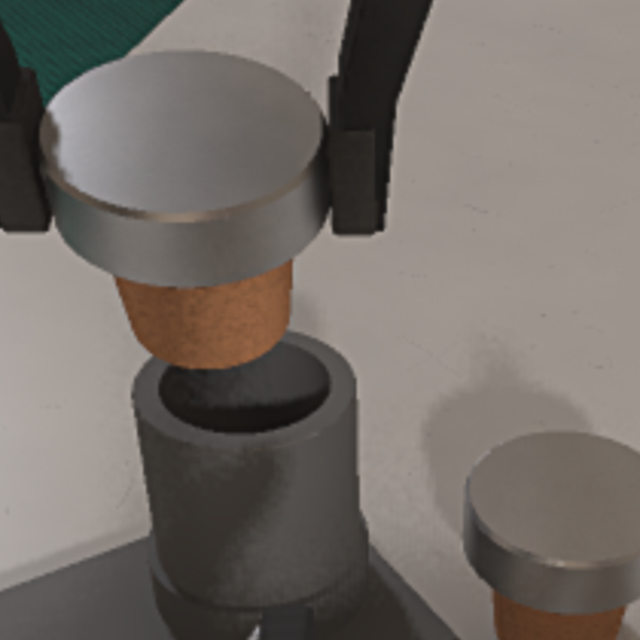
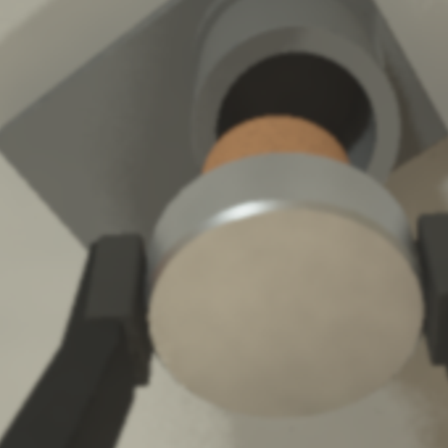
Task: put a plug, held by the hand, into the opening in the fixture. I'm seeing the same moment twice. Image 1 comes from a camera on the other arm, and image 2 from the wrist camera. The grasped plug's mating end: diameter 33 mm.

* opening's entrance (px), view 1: (245, 383)
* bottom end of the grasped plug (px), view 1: (211, 313)
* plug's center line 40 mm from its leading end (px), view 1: (184, 130)
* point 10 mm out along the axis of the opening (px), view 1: (242, 341)
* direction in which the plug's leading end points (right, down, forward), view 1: [-0.10, 0.62, 0.78]
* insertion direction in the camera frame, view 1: [-0.08, 0.76, 0.64]
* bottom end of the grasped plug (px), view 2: (277, 186)
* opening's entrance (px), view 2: (296, 136)
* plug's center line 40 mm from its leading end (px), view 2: (287, 322)
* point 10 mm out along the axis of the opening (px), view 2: (299, 152)
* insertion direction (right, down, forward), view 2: [-0.06, -0.58, 0.81]
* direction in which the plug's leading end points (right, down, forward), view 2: [-0.07, -0.73, 0.69]
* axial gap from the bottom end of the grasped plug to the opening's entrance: 18.2 mm
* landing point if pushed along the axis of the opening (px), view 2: (274, 154)
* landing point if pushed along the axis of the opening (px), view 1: (219, 394)
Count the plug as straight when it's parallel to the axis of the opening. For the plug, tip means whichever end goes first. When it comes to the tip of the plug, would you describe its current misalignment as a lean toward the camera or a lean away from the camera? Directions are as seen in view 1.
Away
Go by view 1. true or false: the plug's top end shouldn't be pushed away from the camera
false
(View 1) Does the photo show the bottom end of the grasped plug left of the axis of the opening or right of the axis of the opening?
left
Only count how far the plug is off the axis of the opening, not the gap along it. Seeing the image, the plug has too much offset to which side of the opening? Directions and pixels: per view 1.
The left
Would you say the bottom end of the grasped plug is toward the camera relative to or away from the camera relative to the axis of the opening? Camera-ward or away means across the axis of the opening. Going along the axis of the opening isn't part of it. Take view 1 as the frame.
toward
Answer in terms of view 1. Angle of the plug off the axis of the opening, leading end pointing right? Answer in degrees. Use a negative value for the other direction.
2
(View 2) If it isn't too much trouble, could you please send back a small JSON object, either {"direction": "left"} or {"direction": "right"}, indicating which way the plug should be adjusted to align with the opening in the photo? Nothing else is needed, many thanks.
{"direction": "right"}
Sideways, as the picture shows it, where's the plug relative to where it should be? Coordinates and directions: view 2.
Too far left
